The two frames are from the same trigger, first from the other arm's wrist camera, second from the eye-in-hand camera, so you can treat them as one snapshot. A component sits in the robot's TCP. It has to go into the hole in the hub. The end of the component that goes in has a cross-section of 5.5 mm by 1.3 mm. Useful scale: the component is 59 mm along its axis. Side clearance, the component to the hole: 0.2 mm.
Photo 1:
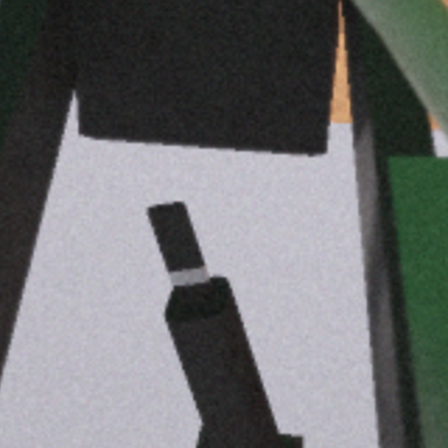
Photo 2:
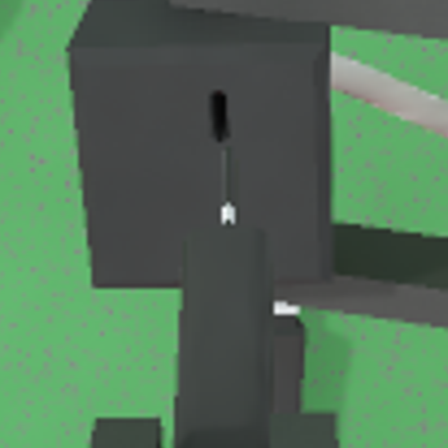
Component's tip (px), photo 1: [165, 206]
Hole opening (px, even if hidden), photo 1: [165, 96]
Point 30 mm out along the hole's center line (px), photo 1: [170, 279]
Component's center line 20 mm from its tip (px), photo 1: [205, 324]
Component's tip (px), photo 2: [230, 167]
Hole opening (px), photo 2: [219, 117]
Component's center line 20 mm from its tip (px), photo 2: [228, 291]
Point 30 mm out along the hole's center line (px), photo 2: [200, 219]
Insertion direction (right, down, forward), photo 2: [0.02, -0.52, 0.85]
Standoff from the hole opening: 15.8 mm
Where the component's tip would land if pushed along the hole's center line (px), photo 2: [238, 117]
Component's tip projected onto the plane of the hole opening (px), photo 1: [162, 105]
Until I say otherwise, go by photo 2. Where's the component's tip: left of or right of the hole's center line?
Right
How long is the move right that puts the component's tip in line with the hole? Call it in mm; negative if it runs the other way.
-2.1
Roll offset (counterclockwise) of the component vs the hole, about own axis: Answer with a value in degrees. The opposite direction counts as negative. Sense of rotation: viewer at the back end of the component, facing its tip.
0
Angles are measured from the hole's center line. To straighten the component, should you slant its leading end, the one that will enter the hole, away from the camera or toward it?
away
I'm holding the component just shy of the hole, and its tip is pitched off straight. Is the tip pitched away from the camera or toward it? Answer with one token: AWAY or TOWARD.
TOWARD
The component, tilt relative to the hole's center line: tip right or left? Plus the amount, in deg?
5° left
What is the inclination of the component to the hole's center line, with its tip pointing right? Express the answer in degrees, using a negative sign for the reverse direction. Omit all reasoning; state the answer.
-5
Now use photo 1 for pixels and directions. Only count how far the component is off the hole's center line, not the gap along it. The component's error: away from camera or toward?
Toward the camera.
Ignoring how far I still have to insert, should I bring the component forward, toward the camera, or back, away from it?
I should bring it back.
